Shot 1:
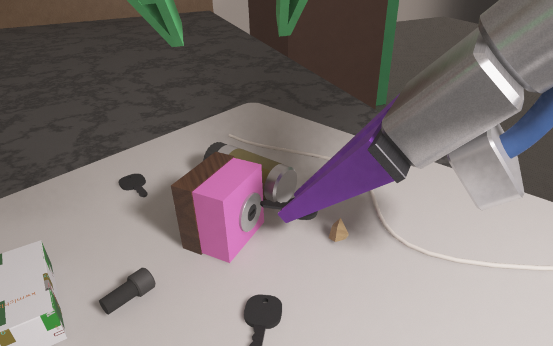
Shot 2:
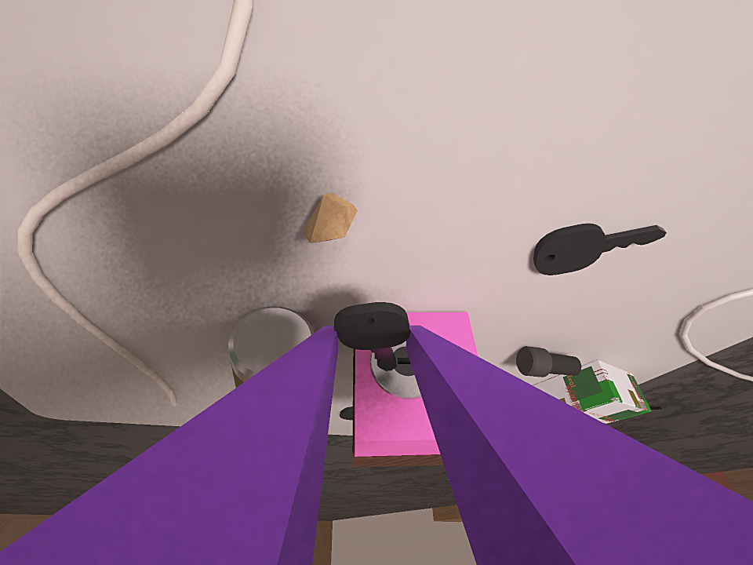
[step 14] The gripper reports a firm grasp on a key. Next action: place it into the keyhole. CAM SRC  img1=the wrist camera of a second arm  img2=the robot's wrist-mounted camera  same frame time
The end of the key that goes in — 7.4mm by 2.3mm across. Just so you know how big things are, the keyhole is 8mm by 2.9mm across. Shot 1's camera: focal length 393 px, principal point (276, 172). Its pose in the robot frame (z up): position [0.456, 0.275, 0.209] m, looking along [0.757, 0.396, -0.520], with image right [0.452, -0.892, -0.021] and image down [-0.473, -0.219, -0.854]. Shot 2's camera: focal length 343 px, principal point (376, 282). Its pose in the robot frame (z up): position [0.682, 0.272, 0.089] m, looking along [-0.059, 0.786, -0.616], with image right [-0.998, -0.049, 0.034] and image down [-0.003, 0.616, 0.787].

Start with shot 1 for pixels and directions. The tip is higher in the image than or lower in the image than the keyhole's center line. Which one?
higher

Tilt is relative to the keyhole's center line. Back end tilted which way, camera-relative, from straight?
Away from the camera.

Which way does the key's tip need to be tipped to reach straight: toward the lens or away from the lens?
Away from the lens, by 11°.

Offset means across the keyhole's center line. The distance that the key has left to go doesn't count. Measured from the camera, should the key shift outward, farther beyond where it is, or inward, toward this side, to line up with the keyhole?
Inward

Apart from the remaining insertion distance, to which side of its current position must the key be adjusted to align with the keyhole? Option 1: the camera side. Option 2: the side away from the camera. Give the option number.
1

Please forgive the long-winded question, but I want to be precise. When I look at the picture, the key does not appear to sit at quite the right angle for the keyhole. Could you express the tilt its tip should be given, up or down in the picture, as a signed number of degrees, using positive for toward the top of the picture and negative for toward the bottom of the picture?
+9°
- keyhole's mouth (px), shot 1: (252, 212)
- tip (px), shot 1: (260, 203)
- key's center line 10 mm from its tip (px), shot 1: (273, 204)
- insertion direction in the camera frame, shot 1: [-0.89, -0.22, 0.40]
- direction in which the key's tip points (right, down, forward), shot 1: [-0.97, -0.10, 0.20]
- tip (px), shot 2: (388, 368)
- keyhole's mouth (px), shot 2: (407, 360)
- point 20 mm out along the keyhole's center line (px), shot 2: (413, 337)
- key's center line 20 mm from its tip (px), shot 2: (379, 345)
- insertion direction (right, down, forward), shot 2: [-0.05, 0.62, 0.79]
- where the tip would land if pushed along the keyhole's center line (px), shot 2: (388, 371)
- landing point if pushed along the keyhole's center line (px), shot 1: (257, 202)

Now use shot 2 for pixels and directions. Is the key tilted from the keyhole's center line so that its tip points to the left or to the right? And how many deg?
13 degrees right
